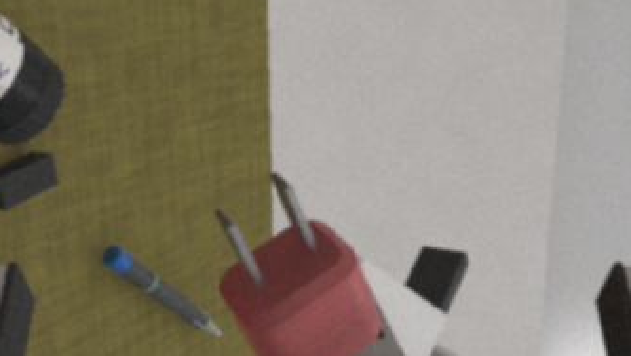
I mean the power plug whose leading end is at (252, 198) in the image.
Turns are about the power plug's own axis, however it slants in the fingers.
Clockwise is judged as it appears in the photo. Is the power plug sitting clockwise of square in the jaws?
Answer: yes
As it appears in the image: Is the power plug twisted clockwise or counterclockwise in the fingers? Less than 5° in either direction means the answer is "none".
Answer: clockwise
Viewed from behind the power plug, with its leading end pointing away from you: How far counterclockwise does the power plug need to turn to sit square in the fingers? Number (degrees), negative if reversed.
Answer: -32
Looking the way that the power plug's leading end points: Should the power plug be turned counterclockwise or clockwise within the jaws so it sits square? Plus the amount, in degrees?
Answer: 32° clockwise
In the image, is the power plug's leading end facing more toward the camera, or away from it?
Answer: toward
